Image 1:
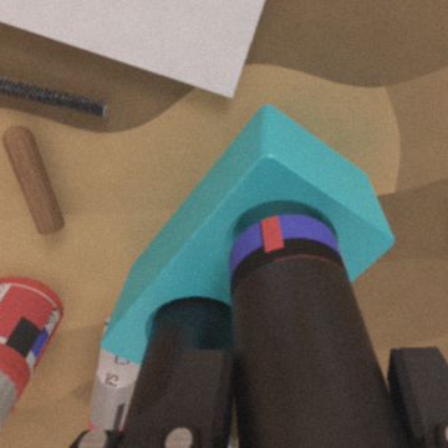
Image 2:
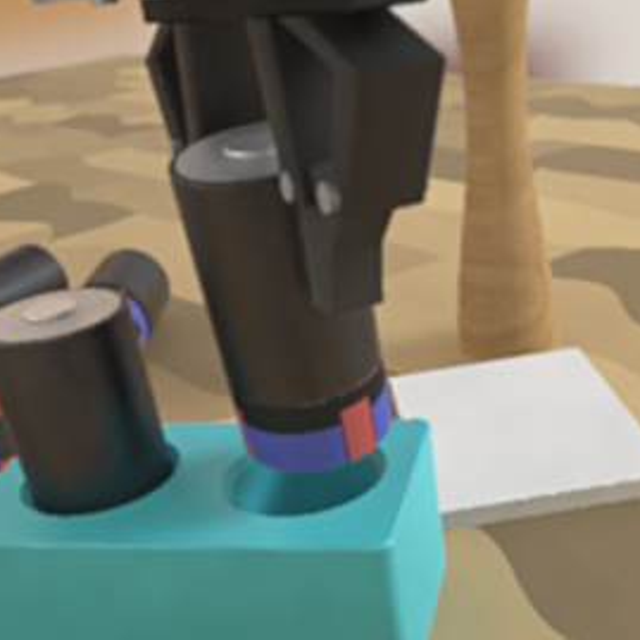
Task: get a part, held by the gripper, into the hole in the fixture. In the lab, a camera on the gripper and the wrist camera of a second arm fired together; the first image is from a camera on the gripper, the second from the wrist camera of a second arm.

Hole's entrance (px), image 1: x=281, y=247
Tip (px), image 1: x=283, y=255
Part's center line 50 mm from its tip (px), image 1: x=318, y=436
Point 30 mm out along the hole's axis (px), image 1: x=285, y=322
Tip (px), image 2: x=318, y=427
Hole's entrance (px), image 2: x=304, y=471
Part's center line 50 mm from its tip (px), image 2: x=269, y=208
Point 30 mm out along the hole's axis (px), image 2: x=280, y=346
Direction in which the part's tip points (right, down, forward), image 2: [0.14, 0.76, 0.64]
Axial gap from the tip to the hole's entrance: 9.5 mm
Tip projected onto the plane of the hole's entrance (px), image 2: x=324, y=465
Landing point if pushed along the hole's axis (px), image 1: x=282, y=235
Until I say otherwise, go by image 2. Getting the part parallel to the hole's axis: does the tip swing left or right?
Left
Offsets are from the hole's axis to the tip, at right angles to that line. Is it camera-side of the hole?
No.
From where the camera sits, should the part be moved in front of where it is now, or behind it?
in front
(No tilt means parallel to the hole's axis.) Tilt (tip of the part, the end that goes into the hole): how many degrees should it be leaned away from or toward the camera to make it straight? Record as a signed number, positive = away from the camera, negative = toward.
-7°
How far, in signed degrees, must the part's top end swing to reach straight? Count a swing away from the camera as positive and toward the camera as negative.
+7°
